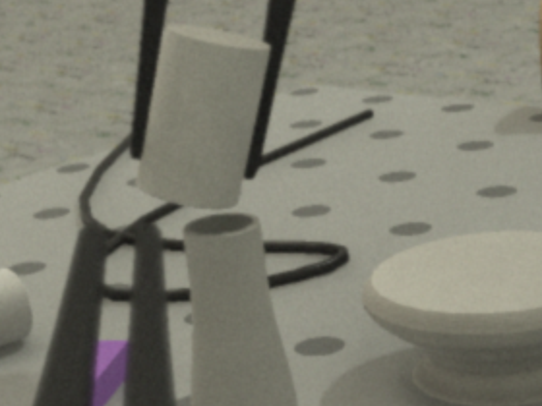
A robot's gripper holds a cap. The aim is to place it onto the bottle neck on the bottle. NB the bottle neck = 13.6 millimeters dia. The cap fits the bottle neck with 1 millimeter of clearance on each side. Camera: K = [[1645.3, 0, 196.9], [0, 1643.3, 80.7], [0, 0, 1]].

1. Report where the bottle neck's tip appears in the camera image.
(221,224)

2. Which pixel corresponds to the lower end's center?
(186,193)

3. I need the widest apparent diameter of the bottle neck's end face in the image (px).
78 px

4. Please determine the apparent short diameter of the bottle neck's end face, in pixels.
22 px

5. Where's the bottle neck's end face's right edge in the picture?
(260,219)

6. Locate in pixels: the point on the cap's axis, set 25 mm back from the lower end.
(215,53)

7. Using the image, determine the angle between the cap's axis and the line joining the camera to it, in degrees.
77°

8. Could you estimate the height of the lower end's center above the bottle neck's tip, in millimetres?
5.8 mm

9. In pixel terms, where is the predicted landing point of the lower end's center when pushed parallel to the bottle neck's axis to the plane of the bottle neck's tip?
(190,225)

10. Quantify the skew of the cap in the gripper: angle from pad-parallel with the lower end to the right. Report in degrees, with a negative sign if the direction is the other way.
0

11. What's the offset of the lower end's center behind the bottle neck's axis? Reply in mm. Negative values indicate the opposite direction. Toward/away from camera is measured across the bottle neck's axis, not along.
1.2

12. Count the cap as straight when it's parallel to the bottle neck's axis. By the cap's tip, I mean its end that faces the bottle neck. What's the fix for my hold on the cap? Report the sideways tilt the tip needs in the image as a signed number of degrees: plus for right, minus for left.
18°

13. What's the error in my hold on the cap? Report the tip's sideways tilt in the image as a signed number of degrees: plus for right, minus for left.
-18°

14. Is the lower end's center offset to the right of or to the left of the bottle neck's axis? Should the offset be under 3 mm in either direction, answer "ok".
Left

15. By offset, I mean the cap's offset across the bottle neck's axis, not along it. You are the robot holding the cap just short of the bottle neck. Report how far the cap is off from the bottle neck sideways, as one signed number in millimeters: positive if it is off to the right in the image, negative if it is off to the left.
-5.3 mm
